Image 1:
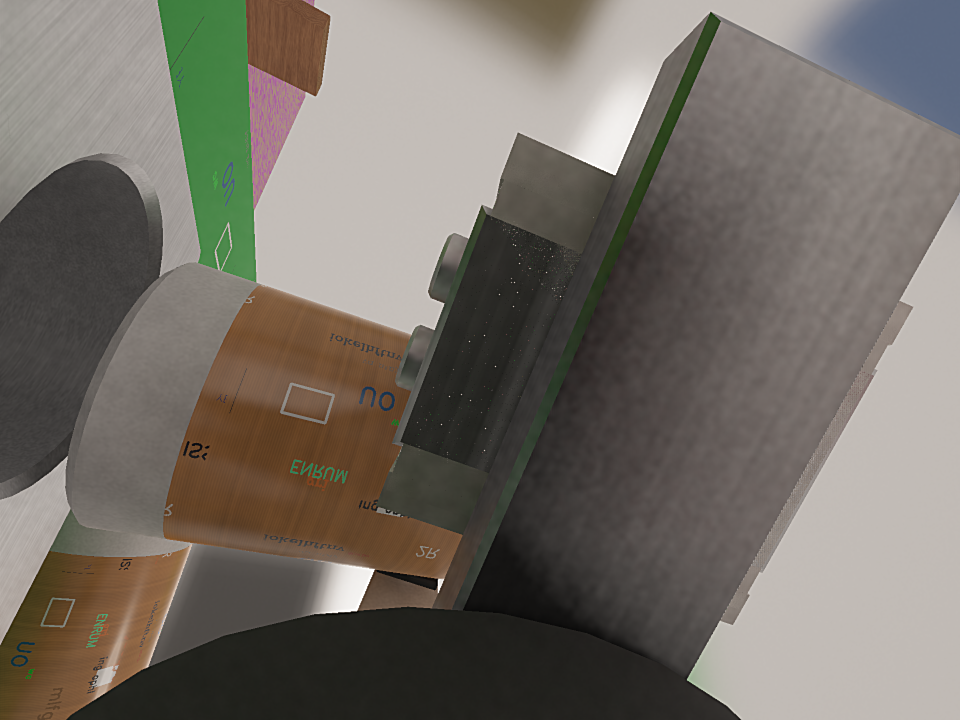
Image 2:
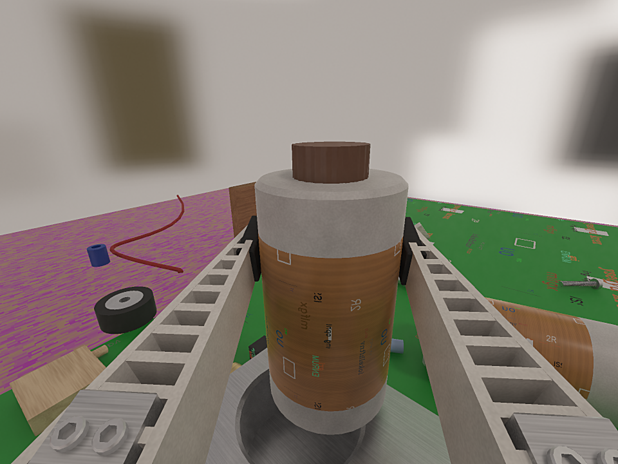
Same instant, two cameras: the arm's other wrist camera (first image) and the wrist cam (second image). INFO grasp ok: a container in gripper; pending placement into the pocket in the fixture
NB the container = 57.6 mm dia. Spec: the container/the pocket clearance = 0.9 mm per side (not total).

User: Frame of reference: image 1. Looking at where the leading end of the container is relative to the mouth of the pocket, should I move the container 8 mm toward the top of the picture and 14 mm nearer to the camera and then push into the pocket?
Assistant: Yes. It's already straight, so go ahead.
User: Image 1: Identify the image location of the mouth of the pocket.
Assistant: (81, 325)
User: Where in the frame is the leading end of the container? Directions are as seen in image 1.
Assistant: (145, 385)
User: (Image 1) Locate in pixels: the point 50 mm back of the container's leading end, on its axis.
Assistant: (370, 440)
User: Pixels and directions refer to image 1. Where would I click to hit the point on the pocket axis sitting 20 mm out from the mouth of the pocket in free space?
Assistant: (201, 358)
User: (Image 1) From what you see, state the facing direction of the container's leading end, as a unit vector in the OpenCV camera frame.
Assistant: [-0.89, -0.30, -0.33]
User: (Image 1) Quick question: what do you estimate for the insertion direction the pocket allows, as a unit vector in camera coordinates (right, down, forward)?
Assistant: [-0.89, -0.30, -0.33]
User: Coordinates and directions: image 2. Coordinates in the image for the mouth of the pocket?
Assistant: (300, 409)
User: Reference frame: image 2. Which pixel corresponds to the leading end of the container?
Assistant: (327, 380)
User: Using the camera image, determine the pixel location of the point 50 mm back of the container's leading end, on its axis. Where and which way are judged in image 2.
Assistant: (328, 296)
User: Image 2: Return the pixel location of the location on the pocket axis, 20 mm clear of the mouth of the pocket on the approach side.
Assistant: (299, 378)
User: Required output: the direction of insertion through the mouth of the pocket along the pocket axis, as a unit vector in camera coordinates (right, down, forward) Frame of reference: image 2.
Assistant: [0.01, 0.94, 0.35]
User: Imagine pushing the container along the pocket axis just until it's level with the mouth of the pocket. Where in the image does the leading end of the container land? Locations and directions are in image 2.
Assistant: (327, 393)
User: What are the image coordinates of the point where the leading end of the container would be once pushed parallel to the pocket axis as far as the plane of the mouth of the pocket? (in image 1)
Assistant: (94, 373)
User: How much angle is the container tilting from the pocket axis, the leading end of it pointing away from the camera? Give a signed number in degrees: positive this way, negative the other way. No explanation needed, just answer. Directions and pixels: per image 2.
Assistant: 0.1
